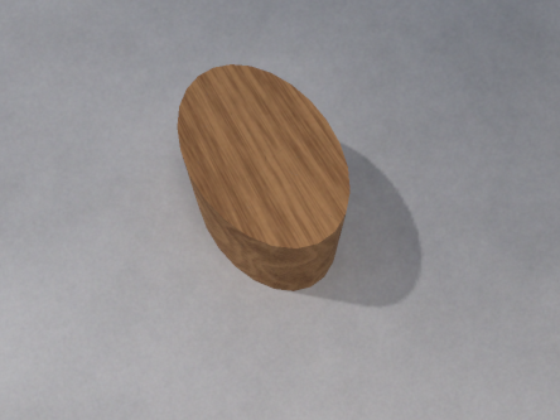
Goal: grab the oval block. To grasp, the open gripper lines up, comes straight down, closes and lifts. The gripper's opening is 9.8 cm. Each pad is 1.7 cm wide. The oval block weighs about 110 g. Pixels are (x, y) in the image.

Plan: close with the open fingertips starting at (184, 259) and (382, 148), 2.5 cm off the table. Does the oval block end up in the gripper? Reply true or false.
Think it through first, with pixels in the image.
Way in: clear.
The fingers overlap it by 1.7 cm from their tips.
Width at the pads: 5.7 cm
Once gripped, the pads press on it about 10° from head-on.
Weight: about 110 g
Center of mass: (262, 178), 1.8 cm horizontally from the middle of where it's gripped
The pads can hold that.
Answer: true
